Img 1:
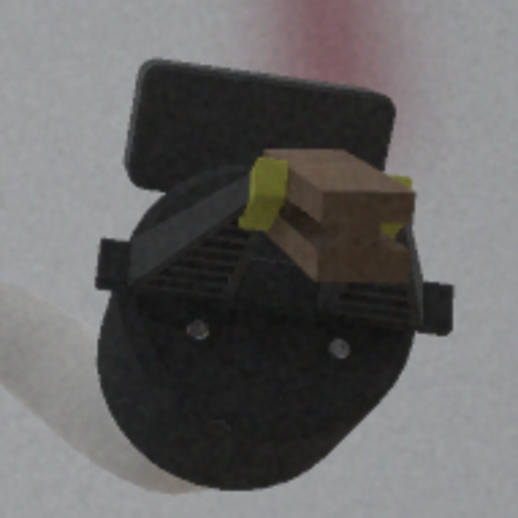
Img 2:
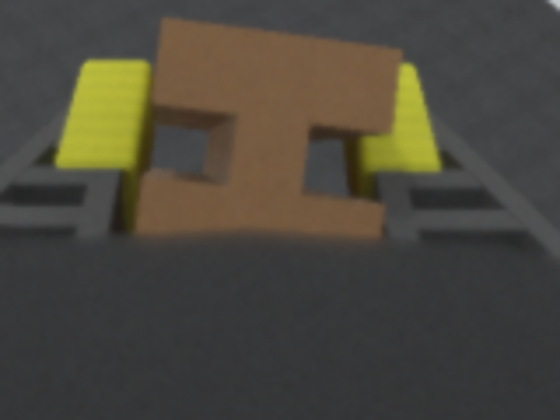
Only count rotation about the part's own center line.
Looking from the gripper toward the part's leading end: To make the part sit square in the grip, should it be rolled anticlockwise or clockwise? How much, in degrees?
Anticlockwise, 6°
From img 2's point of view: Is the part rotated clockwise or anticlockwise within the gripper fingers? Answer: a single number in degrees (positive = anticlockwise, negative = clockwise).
-6
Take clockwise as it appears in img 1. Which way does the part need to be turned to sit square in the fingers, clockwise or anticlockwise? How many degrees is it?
Clockwise, 6°
